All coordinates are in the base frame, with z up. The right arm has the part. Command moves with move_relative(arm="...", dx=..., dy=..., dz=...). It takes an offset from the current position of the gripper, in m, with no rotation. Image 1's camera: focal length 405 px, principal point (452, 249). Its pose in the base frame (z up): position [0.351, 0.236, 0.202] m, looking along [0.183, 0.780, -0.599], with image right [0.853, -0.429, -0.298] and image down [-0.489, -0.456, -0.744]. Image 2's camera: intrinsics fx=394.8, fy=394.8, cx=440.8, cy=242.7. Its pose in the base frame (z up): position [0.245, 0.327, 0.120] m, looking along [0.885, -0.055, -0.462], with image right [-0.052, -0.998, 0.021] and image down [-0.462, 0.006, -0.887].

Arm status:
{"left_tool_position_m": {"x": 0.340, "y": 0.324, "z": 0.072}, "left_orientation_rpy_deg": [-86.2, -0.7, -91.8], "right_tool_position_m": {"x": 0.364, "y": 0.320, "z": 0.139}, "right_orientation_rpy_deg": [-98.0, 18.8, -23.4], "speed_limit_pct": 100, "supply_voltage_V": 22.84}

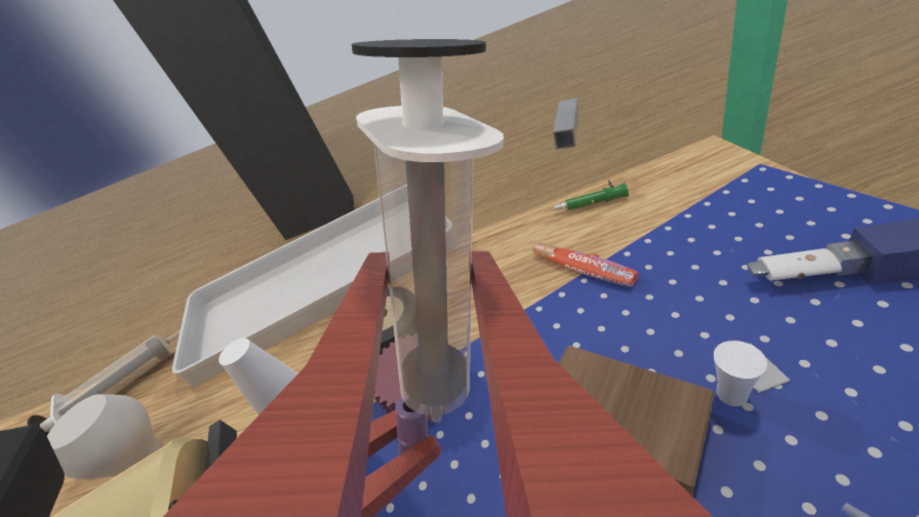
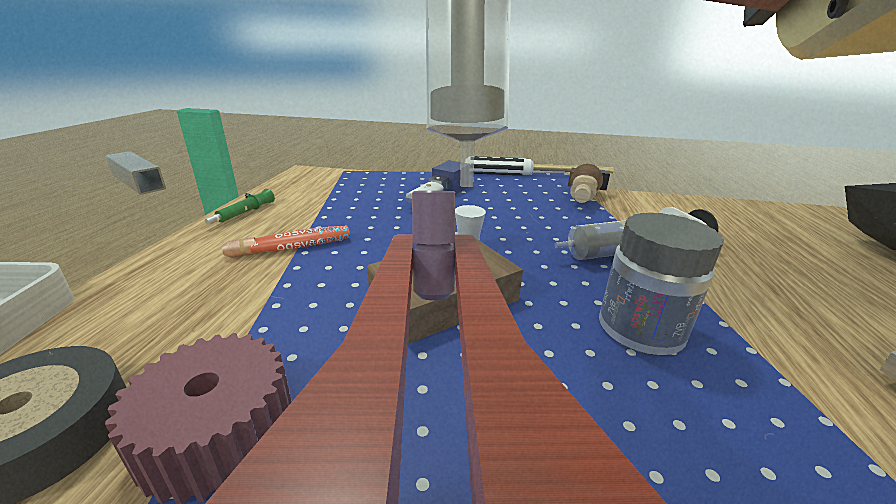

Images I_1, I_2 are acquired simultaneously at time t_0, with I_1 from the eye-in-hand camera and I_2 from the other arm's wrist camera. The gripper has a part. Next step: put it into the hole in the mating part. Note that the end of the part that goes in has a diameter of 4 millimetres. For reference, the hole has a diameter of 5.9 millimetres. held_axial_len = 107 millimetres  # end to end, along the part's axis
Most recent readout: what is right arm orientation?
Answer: [-98.0, 18.8, -23.4]
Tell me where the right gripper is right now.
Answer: {"x": 0.364, "y": 0.320, "z": 0.139}
